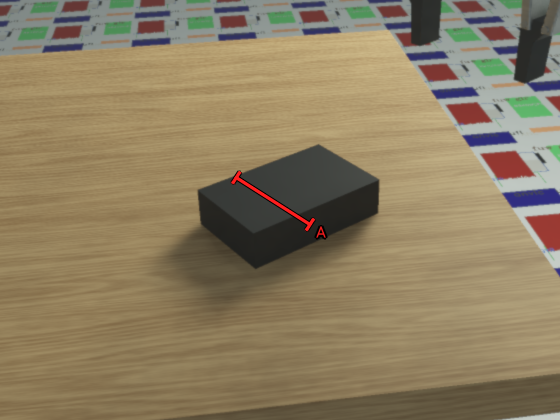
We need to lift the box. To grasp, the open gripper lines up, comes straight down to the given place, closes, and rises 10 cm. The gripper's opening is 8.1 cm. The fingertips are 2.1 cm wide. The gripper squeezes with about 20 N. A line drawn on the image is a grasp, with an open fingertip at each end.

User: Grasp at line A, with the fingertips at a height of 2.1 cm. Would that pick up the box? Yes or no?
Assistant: Yes
